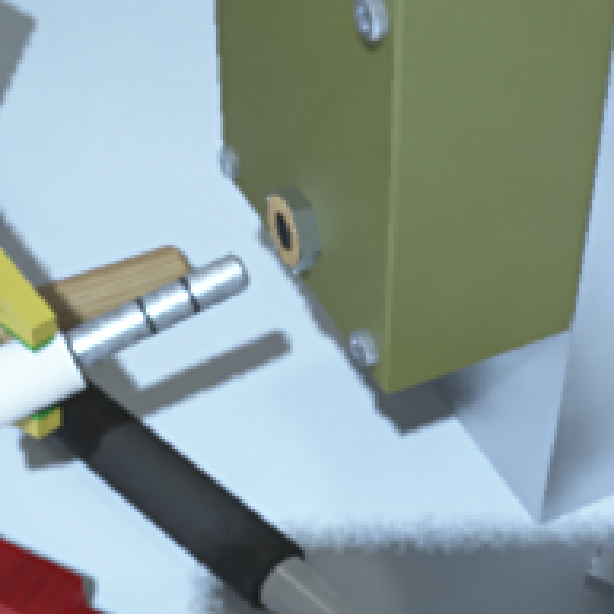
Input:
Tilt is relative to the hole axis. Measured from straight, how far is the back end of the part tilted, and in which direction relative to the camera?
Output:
9°, away from the camera
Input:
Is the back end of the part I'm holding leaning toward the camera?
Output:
No.
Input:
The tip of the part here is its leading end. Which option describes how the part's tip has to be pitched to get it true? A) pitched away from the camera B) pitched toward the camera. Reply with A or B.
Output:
A
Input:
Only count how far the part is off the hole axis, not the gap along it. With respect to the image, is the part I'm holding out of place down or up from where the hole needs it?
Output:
down
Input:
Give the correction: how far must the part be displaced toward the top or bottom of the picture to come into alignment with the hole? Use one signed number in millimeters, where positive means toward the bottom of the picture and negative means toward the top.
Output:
-3.9 mm
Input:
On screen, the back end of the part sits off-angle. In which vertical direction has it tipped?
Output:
Down
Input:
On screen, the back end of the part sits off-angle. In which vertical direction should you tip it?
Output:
Up
